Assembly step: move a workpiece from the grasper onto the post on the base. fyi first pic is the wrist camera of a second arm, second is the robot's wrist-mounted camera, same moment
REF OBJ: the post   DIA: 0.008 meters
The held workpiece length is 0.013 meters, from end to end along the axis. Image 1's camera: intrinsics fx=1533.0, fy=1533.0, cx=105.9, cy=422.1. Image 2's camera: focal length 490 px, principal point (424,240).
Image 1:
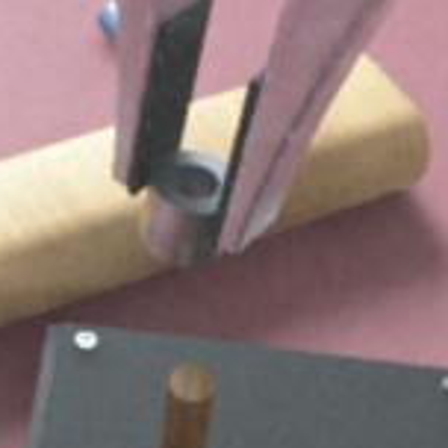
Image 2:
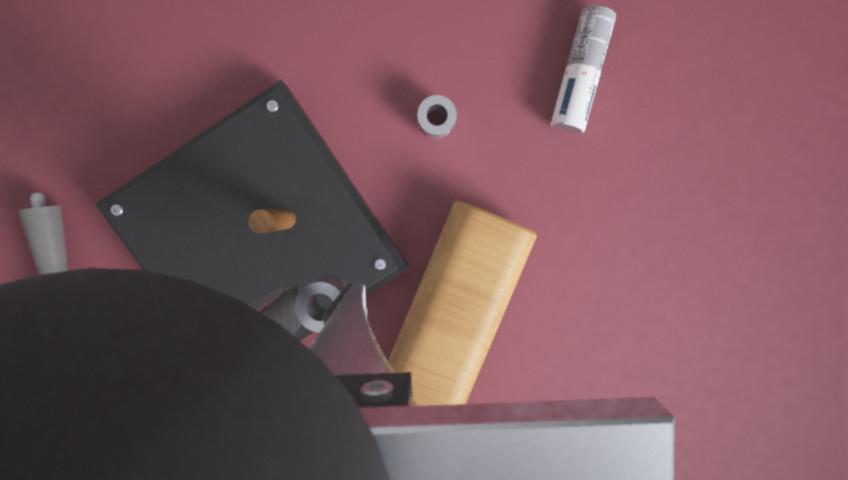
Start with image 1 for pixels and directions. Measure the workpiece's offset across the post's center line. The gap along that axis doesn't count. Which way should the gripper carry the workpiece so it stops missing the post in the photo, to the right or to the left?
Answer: It should carry it to the right.
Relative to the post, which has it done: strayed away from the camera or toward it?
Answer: away
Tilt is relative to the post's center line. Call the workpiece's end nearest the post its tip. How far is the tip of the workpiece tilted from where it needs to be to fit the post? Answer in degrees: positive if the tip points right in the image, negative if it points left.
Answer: -5°
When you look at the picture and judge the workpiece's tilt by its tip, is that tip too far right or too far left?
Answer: The tip is too far left.
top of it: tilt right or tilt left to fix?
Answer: left
